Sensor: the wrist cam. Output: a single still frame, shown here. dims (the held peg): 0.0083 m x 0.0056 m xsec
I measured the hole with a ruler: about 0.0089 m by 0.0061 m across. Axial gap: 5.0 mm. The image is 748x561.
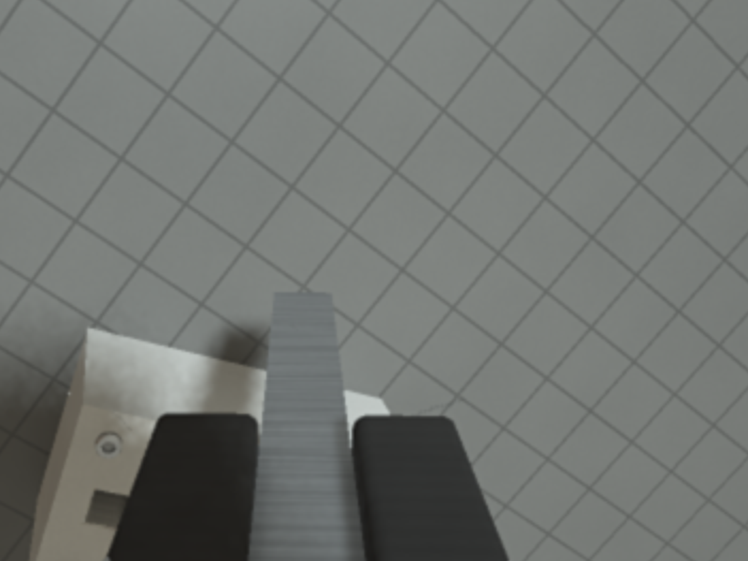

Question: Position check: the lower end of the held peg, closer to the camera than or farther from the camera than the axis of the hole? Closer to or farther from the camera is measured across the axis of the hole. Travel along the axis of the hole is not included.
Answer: Closer
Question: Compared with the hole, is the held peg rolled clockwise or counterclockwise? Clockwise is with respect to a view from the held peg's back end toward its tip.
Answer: Counterclockwise
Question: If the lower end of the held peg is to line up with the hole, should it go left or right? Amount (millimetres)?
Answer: 33.5 mm left
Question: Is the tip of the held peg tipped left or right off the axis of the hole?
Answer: Right
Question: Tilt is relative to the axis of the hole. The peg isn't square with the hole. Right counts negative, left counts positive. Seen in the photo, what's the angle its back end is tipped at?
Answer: 10°
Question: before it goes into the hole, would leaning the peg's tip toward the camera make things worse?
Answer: no
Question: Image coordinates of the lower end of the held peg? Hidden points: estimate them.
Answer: (302,310)
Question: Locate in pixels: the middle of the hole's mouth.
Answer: (117,512)
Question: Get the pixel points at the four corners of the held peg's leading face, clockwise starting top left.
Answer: (274,292), (331,292), (330,329), (274,328)
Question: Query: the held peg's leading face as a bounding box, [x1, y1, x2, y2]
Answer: [274, 292, 331, 329]
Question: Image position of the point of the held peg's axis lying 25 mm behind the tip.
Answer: (303,371)
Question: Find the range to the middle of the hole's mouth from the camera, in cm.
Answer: 15.1 cm
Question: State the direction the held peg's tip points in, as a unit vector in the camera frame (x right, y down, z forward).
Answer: [0.01, -0.28, 0.96]
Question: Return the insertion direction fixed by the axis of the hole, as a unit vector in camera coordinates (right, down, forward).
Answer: [-0.18, -0.34, 0.92]
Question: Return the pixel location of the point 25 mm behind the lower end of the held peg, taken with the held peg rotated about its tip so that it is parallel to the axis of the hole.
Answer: (342,385)
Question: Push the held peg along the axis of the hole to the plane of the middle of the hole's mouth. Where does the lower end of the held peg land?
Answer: (296,299)
